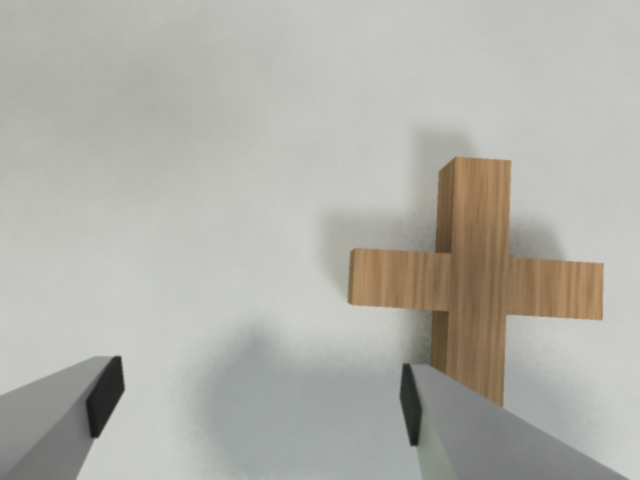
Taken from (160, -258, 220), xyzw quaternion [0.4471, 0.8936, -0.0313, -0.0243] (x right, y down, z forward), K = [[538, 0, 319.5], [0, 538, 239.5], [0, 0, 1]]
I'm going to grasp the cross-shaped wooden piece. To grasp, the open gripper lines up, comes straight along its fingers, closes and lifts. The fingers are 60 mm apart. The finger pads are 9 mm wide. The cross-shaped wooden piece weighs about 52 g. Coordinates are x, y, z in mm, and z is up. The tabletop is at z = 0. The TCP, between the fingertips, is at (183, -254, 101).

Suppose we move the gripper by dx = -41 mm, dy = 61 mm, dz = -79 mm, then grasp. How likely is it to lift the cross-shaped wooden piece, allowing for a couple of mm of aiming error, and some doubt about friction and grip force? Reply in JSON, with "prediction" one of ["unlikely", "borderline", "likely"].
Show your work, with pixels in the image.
Open fingertips: (403, 346) and (566, 350)
Their height above the table: 22 mm
Way in: clear.
The fingers overlap it by 6 mm from their tips.
Width at the pads: 20 mm
Once gripped, the pads press on it head-on.
Weight: about 52 g
Center of mass: (468, 283)
The pads can hold that.
Answer: {"prediction": "likely"}
